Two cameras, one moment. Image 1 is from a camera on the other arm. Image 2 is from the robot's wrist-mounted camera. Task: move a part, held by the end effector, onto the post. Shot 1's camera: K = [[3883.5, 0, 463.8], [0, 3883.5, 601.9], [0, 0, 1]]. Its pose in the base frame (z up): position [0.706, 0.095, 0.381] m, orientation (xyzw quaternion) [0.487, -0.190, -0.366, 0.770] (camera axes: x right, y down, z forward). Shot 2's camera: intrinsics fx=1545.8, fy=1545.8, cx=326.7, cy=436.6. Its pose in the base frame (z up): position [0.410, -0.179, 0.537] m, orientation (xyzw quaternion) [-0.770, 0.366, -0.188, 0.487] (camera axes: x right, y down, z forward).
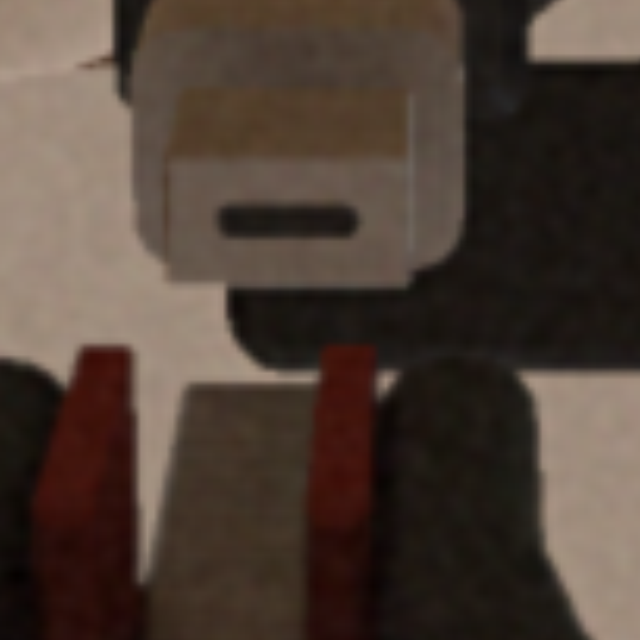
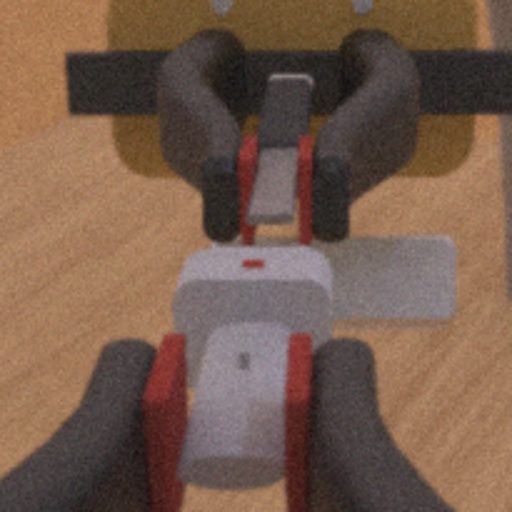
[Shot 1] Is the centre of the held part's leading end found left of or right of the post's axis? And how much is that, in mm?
0.0 mm
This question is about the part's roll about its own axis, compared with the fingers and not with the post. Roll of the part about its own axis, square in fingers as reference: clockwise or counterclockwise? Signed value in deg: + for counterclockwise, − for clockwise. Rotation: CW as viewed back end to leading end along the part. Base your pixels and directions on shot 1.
0
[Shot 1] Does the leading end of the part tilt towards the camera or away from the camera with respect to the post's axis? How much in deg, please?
0°
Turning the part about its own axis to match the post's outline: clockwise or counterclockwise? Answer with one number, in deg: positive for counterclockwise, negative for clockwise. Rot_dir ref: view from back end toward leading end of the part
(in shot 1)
0
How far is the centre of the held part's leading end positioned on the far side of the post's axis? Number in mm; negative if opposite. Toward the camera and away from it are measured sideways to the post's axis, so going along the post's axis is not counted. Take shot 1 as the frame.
0.0
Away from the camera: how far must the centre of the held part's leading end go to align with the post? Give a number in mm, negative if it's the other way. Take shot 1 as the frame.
0.0
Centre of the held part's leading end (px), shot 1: (287, 221)
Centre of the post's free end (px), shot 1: (260, 398)
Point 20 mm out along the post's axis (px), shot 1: (279, 273)
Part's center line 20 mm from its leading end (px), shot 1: (300, 125)
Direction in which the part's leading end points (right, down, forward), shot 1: [0.00, 0.38, -0.93]
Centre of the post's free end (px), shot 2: (270, 219)
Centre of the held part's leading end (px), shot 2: (262, 272)
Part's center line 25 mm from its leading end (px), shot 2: (253, 329)
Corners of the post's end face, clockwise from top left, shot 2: (245, 214), (294, 214), (294, 224), (246, 225)
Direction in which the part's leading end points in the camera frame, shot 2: [0.01, -0.38, 0.93]
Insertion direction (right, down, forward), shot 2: [0.00, -0.38, 0.92]
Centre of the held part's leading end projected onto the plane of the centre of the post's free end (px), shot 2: (270, 219)
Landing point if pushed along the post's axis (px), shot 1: (261, 398)
